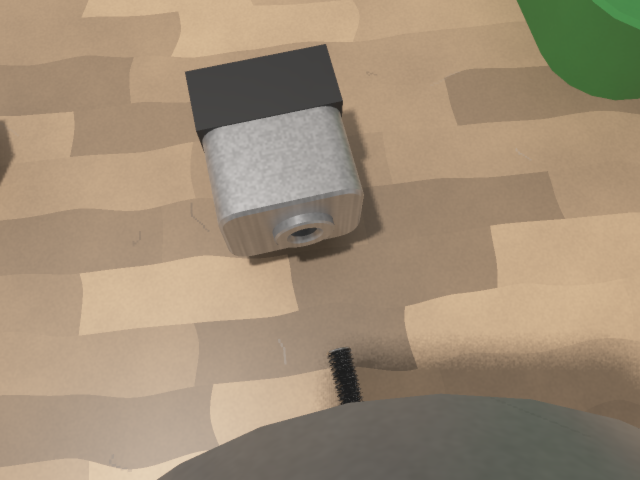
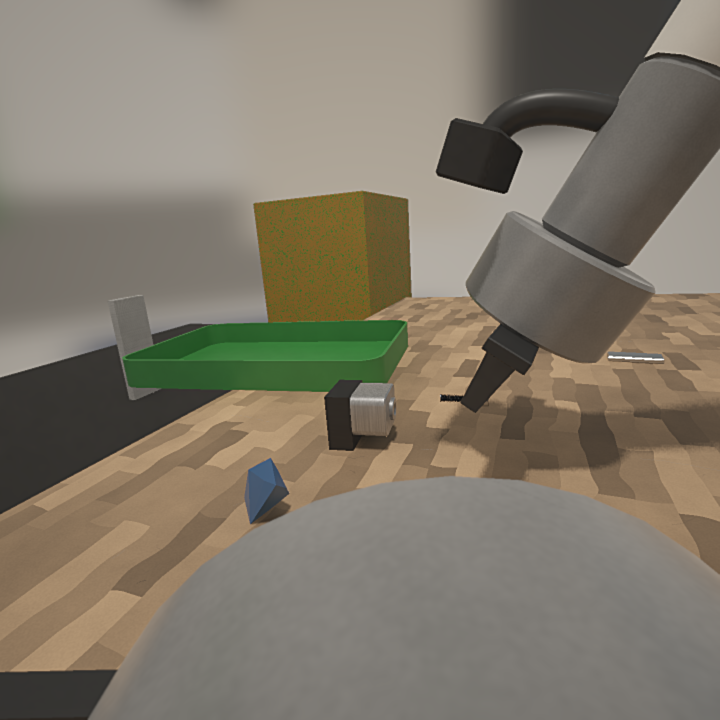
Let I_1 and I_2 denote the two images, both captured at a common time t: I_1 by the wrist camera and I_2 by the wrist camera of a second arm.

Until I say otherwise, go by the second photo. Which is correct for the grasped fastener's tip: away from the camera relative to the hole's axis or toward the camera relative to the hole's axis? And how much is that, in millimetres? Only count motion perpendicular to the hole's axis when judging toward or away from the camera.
Toward, 2.4 mm

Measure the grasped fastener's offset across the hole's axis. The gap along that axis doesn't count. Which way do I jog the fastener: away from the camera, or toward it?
away

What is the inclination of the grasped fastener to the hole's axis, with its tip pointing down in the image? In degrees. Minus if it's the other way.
-1

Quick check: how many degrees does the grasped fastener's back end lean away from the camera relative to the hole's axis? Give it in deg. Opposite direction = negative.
0

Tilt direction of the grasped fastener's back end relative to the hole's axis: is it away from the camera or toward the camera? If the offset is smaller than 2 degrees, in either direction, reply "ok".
ok
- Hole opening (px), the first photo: [305, 235]
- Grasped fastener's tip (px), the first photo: [338, 349]
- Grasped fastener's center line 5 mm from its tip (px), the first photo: [345, 376]
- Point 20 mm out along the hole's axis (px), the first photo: [327, 324]
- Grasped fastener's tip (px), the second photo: [440, 397]
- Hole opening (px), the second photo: [395, 408]
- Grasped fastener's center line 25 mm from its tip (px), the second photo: [484, 399]
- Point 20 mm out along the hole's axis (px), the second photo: [428, 409]
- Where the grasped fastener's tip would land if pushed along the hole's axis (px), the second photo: [394, 396]
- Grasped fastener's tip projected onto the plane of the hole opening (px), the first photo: [306, 221]

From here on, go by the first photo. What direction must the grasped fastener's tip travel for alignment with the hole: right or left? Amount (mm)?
Left, 1.0 mm

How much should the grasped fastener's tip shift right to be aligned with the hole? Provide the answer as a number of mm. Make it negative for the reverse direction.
-1.0
